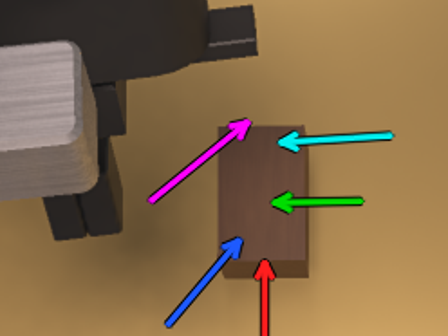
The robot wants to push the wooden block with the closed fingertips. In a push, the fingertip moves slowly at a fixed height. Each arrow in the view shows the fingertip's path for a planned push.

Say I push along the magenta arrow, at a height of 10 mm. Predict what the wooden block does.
It slides, and turns clockwise by about 30° (seen from above).
